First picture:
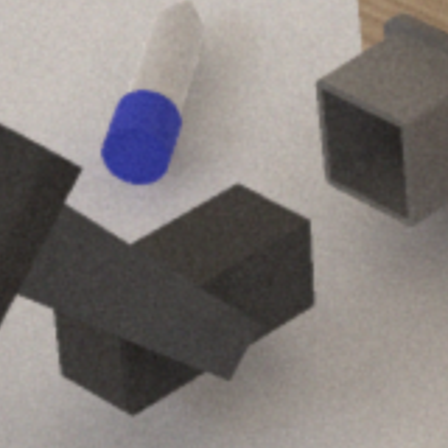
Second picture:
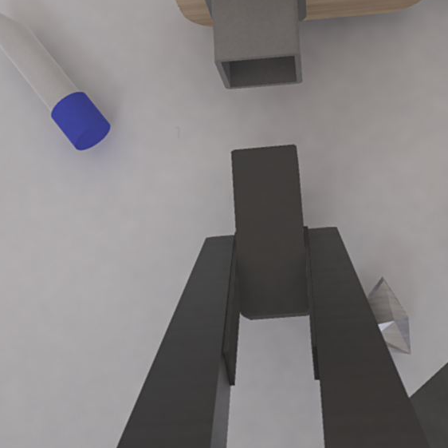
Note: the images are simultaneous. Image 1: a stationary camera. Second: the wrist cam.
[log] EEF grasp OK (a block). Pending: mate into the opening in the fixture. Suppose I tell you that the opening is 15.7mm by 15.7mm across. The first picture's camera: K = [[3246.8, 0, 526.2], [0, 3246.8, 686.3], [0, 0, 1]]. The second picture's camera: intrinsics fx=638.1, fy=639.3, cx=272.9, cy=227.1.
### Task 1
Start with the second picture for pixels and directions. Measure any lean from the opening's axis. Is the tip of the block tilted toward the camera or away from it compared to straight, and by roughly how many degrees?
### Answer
Away from the camera, 4°
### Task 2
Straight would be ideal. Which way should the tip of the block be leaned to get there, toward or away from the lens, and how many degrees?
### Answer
Toward the lens, 4°
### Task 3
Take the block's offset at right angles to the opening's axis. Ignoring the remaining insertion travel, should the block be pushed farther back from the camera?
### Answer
No.
